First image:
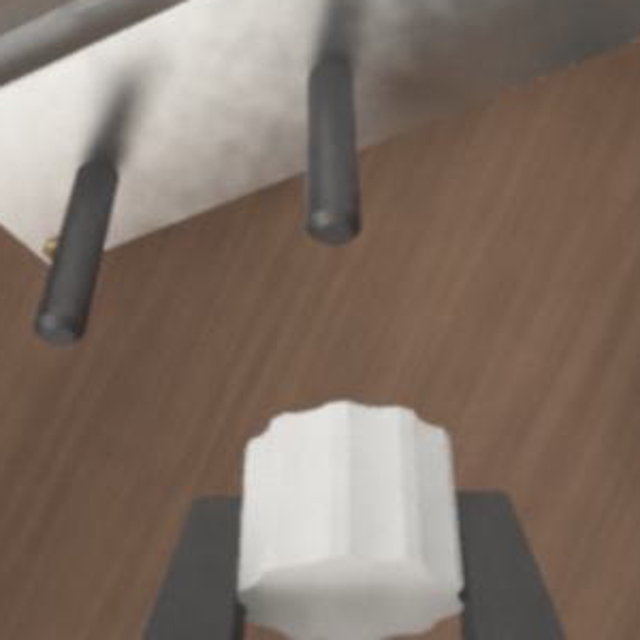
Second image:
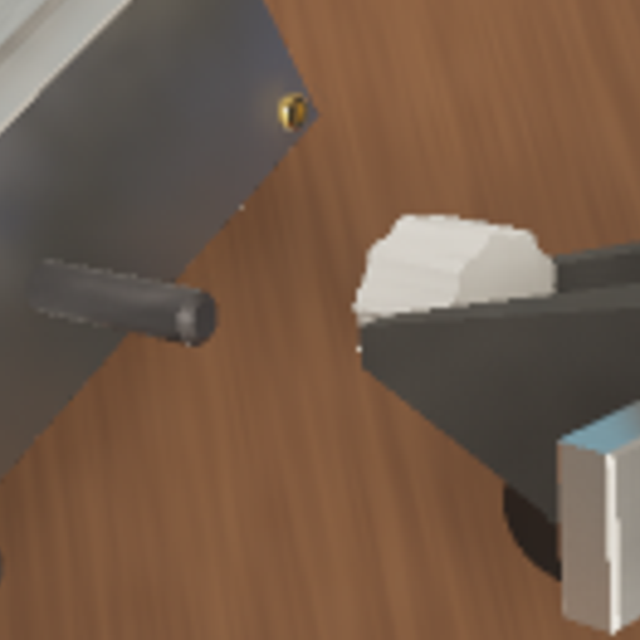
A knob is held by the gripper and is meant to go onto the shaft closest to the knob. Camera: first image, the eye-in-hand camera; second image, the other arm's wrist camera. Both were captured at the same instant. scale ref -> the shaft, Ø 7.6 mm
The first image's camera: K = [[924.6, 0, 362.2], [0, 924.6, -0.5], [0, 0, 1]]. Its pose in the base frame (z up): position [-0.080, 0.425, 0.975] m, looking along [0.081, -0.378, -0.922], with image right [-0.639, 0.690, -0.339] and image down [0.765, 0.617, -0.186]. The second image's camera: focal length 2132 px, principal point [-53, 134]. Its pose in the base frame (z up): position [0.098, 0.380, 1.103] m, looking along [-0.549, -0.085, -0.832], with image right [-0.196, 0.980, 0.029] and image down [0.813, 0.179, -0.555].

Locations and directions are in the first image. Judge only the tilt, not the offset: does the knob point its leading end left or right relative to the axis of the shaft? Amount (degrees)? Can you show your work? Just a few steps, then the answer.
Leading end at [349, 454]
10 mm back along its center line: [351, 563]
If it were straight, that would be at [353, 562]
The difference has a component of 2.1 px left
At about 10.83 px/mm, that's 2.1 / 10.83 = 0.2 mm
Its back end leans asin(0.2 / 10) = 1° that way, so its leading end points right
Answer: Right, 1°

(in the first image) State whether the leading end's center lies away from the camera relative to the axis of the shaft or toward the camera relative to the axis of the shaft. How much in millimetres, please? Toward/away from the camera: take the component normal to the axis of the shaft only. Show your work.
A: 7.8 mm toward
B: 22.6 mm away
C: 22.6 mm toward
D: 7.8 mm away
The first image: leading end at [349, 454], shaft at [334, 234]
The second image: leading end at [412, 297], shaft at [205, 320]
Let g be the gap along the axis, d the offset away from the first image's camera, and s the offset to the right in the first image
s ≈ 1.2 mm
In the first image it looks 21.5 mm out along the axis: 0.78 g + 0.63 d = 21.5
In the second image it looks -7.7 mm across the axis (down is positive): 0.92 d - 0.4 s = -7.7
Solving: g = 33.9 mm, d = -7.8 mm
Answer: A

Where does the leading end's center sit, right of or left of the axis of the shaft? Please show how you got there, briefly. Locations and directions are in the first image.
Leading end at [349, 454], shaft at [334, 234]
Gap along the axis ≈ 34.0 mm
Pushed straight on, it lands at [342, 195]
Its miss has a component of 9.1 px right
Scale that way ≈ 7.53 px/mm
Offset = 9.1 / 7.53 = 1.2 mm
Answer: Right

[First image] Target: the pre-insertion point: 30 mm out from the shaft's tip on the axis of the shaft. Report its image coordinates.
[338, 455]

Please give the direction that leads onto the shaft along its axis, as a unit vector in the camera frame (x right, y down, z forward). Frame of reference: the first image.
[-0.04, -0.60, 0.80]

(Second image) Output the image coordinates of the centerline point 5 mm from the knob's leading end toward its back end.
[446, 305]

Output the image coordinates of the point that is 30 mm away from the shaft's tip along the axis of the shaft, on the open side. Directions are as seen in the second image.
[384, 358]

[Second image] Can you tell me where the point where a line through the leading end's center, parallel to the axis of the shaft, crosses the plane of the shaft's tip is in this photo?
[206, 260]

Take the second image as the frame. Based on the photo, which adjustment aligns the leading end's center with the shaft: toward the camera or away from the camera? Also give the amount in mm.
Away, 1.9 mm

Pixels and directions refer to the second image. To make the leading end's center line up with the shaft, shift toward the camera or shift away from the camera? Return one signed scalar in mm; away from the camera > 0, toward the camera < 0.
1.9
